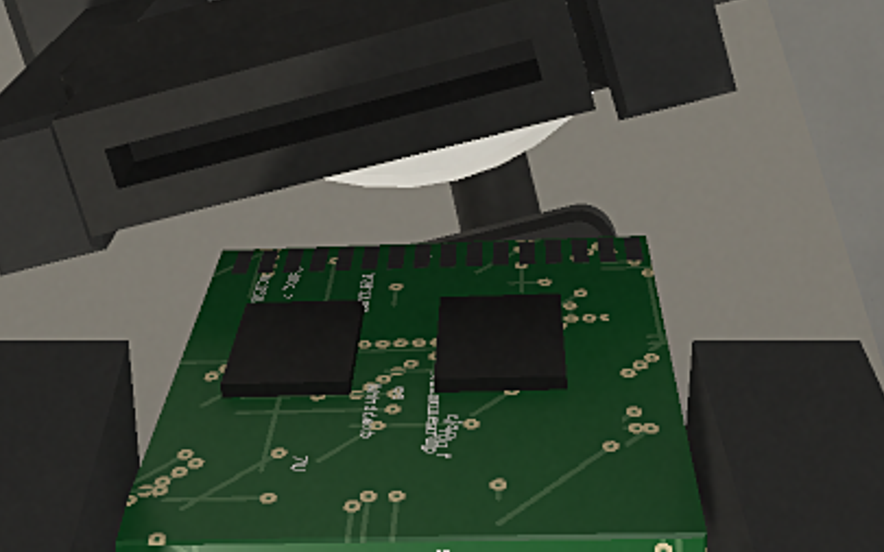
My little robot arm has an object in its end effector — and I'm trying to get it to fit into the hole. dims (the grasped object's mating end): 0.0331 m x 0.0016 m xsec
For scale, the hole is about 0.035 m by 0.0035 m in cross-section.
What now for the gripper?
Swing the object's tail end 4 degrees nearer to the camera, pivoting on its leading end. Twist it 12 degrees anticlockwise, as seen from its tail end. Move the object 10.5 mm to the left and 8.8 mm nearer to the camera. Then guide it straight in.
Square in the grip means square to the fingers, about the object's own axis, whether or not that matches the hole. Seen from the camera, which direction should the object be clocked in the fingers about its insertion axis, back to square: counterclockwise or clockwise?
clockwise
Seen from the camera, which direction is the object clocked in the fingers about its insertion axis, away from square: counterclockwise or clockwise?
counterclockwise
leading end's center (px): x=431, y=251
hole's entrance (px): x=320, y=115
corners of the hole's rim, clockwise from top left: x=104, y=149, x=531, y=38, x=542, y=80, x=117, y=189
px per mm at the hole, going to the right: 12.7
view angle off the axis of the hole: 20 degrees
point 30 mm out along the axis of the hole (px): x=265, y=289
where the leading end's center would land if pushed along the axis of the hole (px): x=432, y=243
